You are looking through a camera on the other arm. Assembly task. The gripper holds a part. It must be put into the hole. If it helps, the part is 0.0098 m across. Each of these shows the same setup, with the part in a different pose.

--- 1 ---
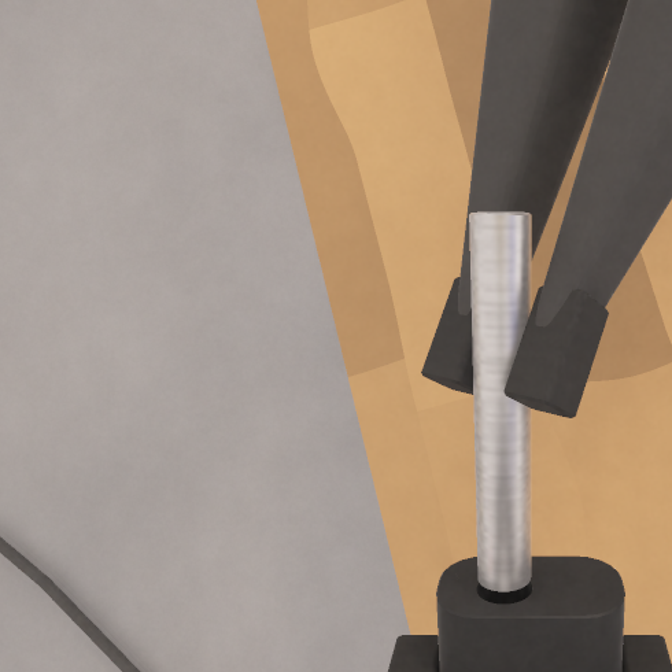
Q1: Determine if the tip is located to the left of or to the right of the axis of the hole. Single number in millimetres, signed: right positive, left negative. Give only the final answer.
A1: 0.0
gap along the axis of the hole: 2.4 mm

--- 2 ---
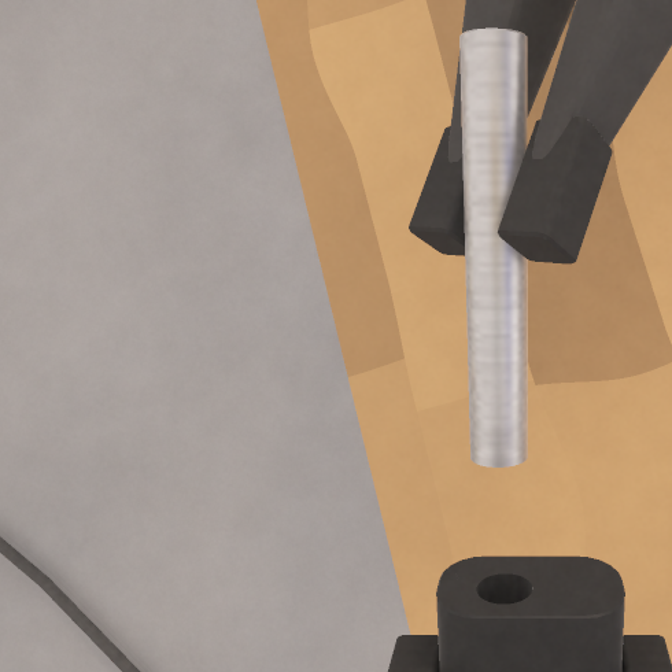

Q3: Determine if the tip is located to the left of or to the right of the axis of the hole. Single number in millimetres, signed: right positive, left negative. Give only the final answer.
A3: -0.7
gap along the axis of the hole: 27.2 mm

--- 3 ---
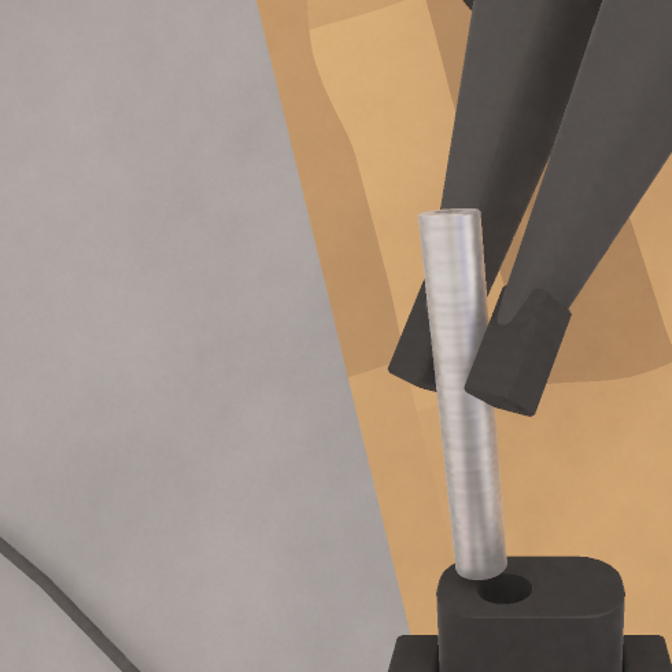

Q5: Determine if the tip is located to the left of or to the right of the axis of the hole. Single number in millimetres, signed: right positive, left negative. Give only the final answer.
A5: -4.2
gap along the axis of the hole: 2.8 mm

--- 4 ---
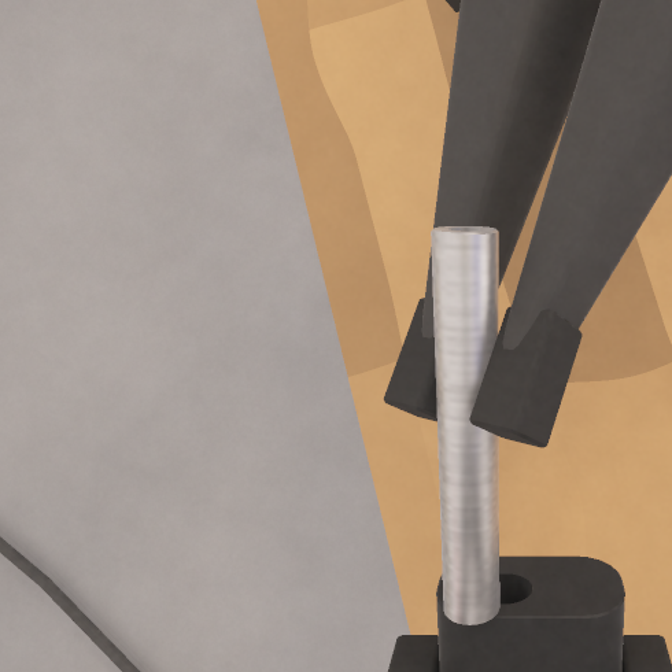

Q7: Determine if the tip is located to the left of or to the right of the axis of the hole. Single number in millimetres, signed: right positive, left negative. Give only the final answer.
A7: -6.0
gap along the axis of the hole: 0.4 mm

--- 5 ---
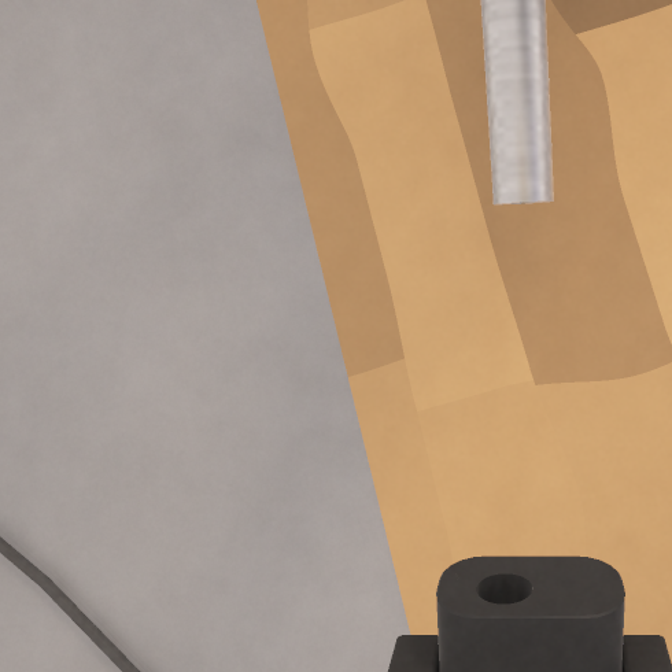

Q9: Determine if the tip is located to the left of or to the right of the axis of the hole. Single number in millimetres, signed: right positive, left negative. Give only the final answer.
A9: 3.8
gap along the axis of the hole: 68.9 mm

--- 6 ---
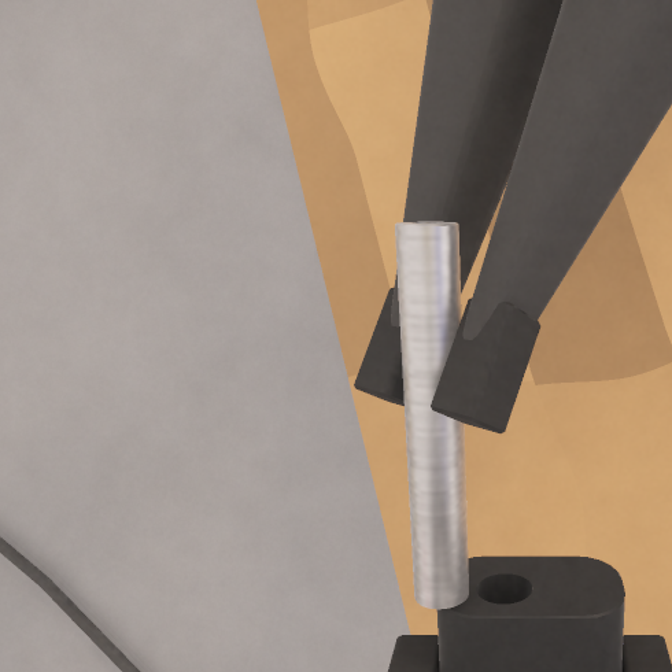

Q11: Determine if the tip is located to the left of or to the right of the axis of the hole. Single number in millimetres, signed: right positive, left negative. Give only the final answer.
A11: -11.4
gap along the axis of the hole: 0.9 mm

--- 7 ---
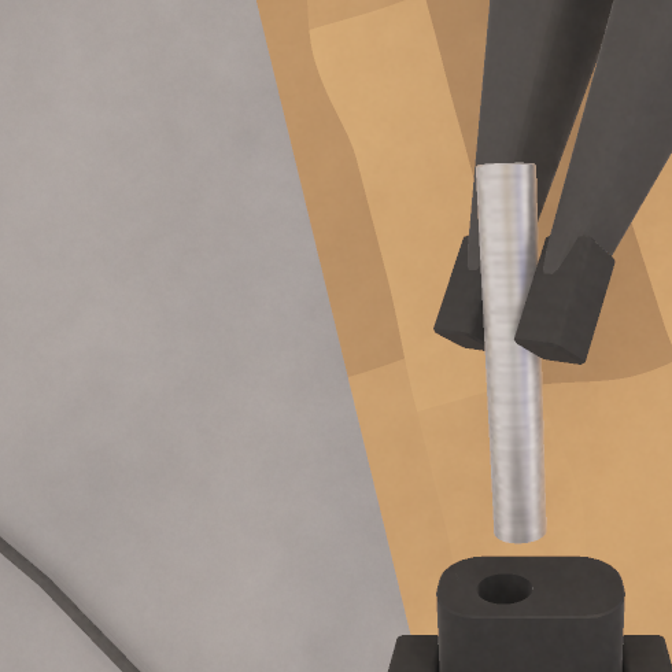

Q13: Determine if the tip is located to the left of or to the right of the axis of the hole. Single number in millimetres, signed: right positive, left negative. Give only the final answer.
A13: 3.0
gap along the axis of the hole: 9.8 mm

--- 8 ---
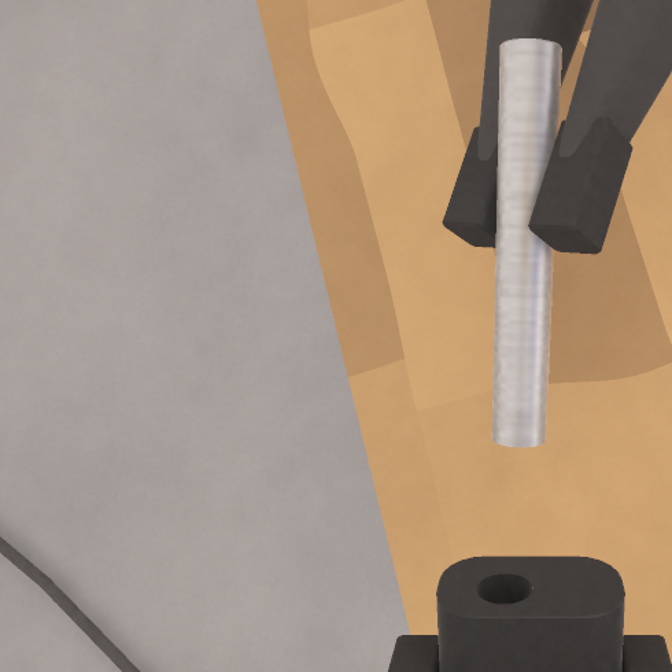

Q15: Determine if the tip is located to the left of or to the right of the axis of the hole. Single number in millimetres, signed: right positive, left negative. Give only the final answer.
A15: 2.9
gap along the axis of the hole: 27.7 mm
